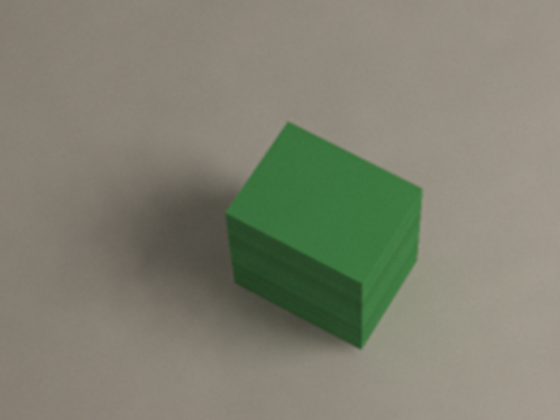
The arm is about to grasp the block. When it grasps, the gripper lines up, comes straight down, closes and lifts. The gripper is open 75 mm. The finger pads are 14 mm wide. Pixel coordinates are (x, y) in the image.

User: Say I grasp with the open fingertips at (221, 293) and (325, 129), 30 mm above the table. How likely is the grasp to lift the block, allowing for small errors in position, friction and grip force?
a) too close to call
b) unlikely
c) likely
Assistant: c
